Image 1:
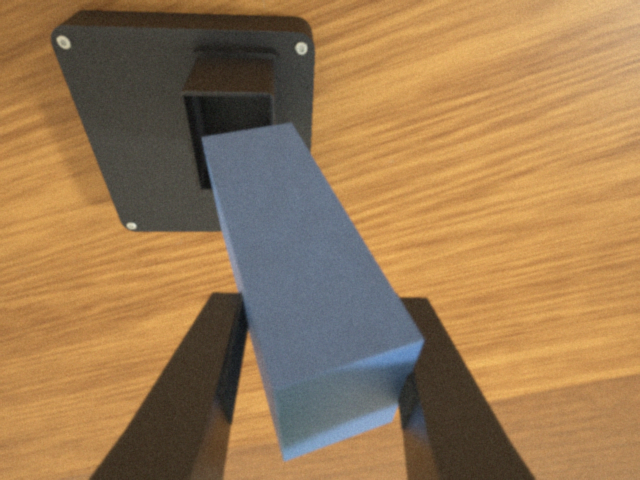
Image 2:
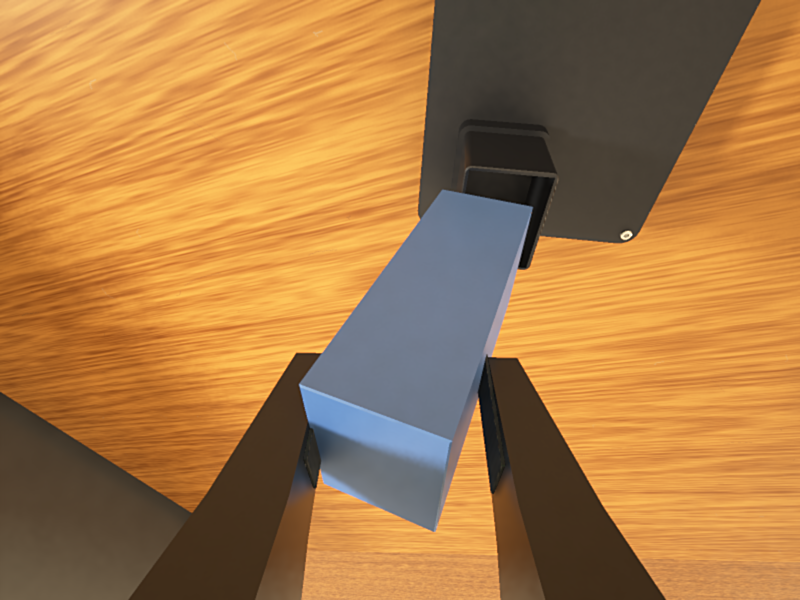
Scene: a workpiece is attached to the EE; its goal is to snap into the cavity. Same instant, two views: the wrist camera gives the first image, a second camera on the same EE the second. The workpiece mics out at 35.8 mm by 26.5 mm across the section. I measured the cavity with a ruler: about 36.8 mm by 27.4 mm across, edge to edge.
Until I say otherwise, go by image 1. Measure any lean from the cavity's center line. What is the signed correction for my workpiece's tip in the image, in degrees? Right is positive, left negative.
16°
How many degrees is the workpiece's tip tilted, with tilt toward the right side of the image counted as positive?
-16°
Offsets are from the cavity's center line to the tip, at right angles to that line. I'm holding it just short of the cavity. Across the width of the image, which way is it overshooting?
To the right.
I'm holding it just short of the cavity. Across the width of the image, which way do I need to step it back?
To the left.
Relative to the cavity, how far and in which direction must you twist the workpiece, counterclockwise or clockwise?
Twist it 2° clockwise.
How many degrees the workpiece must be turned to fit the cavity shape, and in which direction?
2° clockwise
